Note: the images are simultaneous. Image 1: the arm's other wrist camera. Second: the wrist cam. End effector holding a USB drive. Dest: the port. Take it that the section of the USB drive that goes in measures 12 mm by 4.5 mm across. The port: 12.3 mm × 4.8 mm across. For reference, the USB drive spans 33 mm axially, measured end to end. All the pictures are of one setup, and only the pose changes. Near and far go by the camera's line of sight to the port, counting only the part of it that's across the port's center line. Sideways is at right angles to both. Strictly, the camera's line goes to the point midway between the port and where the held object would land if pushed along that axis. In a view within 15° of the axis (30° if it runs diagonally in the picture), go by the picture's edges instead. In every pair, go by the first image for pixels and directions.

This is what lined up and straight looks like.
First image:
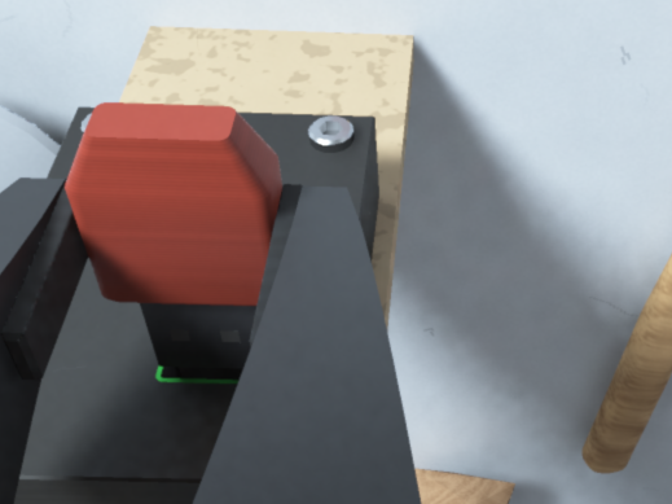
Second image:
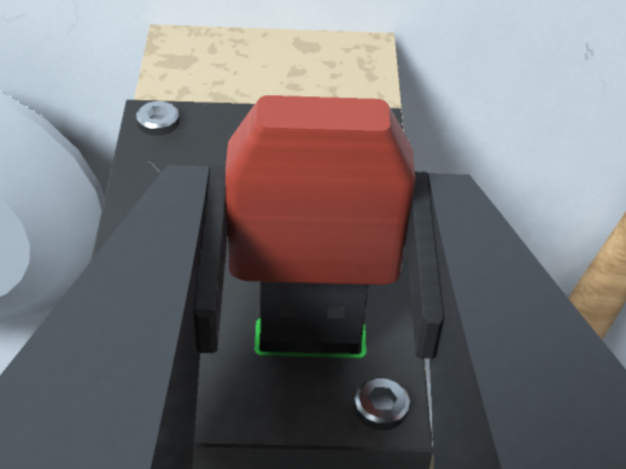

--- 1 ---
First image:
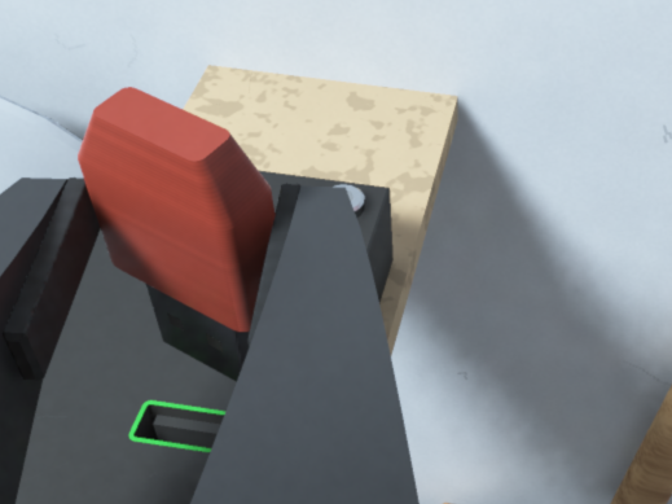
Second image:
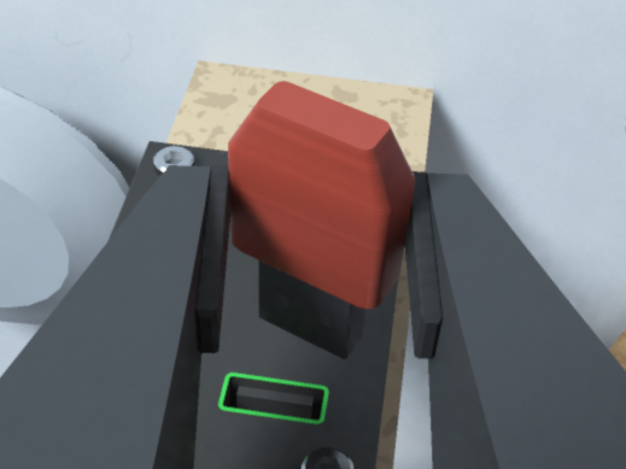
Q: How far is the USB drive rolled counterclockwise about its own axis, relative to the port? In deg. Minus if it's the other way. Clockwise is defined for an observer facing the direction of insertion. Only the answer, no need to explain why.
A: -22
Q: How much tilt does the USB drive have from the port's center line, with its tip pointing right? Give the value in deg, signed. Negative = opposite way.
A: 0
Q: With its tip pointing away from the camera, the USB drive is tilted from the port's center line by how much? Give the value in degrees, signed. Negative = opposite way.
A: 1
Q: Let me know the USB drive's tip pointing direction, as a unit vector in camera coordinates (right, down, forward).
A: [-0.04, 0.69, 0.73]

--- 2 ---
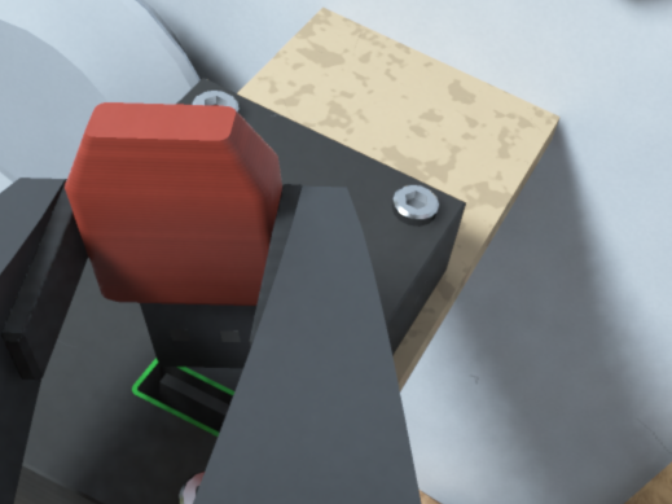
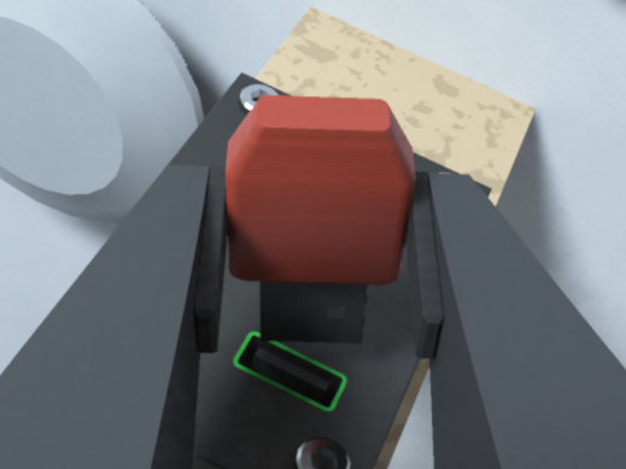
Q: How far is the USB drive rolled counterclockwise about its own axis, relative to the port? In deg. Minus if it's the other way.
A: 22
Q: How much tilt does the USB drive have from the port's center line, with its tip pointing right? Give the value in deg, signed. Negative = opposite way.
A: 10
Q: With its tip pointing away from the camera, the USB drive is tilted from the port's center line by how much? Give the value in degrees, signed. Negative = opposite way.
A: -6
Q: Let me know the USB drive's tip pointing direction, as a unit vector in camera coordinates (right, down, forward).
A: [-0.04, 0.70, 0.72]
